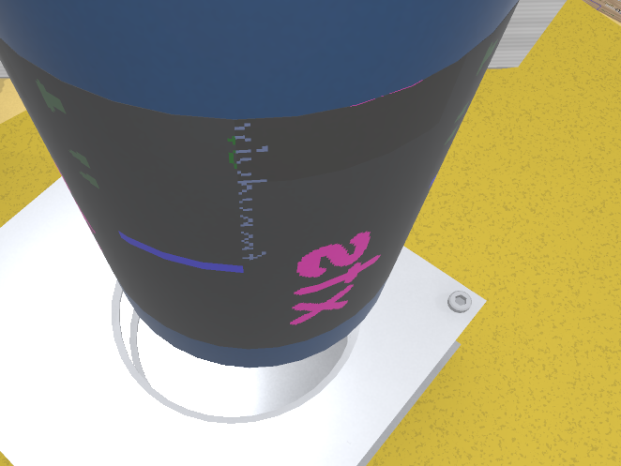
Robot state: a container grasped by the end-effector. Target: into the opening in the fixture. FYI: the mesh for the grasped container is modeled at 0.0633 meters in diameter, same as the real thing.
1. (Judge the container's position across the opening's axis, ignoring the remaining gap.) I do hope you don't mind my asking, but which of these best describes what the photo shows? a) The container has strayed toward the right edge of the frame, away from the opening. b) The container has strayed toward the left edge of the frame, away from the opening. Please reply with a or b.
a

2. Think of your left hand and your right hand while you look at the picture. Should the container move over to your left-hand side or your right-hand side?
It should move over to the left-hand side.

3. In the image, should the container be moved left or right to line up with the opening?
Left

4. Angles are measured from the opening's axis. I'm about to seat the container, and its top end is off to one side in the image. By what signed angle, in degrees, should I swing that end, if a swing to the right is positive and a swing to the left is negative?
-2.7°

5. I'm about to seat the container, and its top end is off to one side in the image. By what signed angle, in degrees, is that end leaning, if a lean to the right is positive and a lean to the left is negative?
2.7°
